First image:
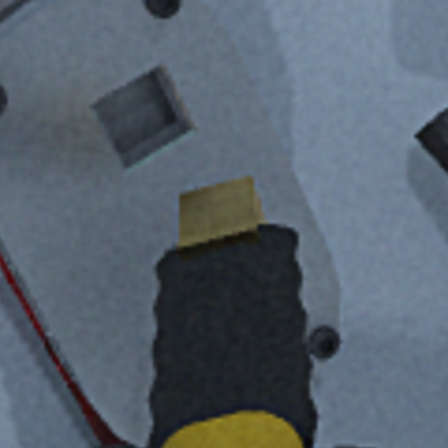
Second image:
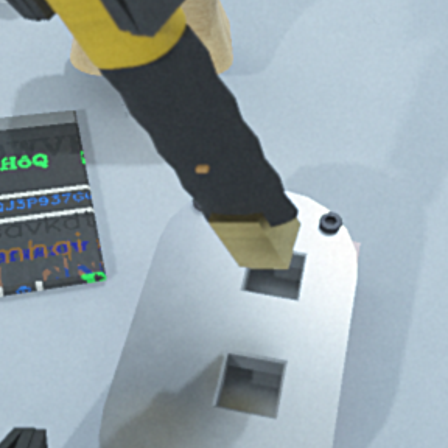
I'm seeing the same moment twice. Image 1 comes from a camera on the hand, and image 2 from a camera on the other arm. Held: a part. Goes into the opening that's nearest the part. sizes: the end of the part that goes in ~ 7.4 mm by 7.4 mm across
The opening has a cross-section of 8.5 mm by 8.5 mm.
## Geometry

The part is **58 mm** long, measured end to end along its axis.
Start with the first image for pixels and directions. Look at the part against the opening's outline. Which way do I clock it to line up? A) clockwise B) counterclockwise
B
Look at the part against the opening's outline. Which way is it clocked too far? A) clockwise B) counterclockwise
A
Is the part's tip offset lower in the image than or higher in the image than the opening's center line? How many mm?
6.0 mm lower
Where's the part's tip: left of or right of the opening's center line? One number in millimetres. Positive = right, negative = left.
2.6
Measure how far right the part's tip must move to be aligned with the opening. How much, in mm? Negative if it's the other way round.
-2.6
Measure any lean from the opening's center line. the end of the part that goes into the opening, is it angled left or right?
right
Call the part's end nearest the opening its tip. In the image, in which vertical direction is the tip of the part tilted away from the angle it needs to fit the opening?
Up
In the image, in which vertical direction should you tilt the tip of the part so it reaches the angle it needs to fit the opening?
Down
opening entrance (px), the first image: [144, 118]
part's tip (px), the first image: [225, 213]
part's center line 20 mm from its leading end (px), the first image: [228, 329]
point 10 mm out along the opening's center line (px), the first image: [178, 143]
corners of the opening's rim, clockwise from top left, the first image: [94, 105], [162, 66], [193, 131], [127, 170]
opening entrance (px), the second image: [274, 271]
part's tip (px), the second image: [271, 247]
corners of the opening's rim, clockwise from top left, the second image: [253, 245], [305, 254], [296, 298], [243, 288]
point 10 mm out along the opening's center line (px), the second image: [278, 234]
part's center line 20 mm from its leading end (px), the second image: [210, 151]
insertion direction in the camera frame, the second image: [-0.04, 0.60, 0.80]
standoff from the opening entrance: 16.0 mm
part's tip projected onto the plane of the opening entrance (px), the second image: [266, 306]
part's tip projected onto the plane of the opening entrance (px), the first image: [167, 168]
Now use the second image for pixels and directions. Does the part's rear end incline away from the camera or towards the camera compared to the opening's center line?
away
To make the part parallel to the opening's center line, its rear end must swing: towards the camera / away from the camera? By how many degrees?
2° towards
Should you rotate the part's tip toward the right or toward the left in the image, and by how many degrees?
Toward the left, 25°
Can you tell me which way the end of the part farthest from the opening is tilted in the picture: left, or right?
Left
